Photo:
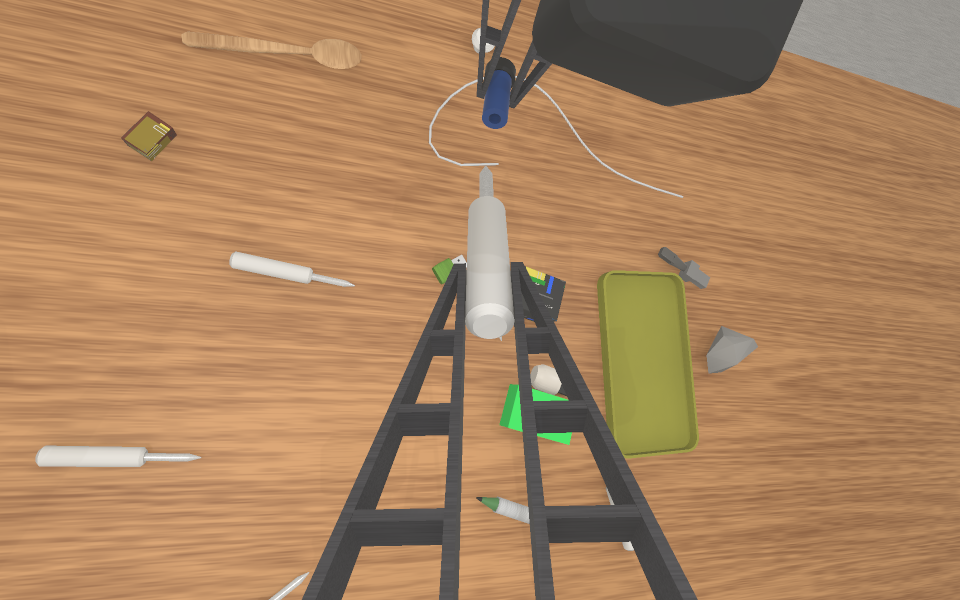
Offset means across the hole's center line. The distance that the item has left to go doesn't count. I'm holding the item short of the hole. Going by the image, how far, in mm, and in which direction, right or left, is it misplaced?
1.3 mm, left
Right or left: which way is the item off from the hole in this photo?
It's off to the left.
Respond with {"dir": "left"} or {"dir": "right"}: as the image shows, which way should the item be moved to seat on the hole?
{"dir": "right"}
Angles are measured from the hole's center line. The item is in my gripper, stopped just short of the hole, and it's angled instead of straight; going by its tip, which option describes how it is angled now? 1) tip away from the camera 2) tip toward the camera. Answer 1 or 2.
1
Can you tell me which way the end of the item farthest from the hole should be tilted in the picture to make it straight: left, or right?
Left
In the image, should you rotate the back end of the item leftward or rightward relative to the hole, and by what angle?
Leftward, 4°
